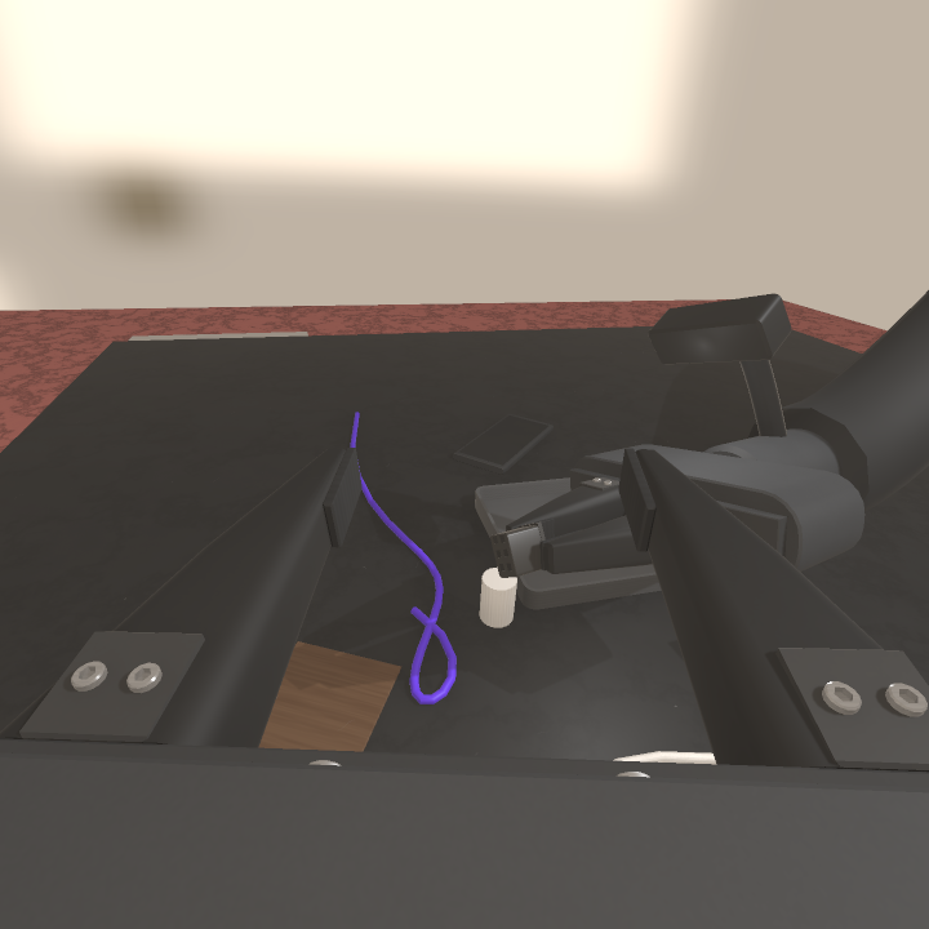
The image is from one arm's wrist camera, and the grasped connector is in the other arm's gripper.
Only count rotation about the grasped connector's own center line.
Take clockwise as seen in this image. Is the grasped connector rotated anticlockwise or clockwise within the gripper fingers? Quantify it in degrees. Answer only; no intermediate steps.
Anticlockwise, 20°
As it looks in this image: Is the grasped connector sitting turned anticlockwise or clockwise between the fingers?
Anticlockwise
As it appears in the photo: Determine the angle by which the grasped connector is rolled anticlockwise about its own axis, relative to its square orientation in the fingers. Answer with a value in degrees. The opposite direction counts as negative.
20
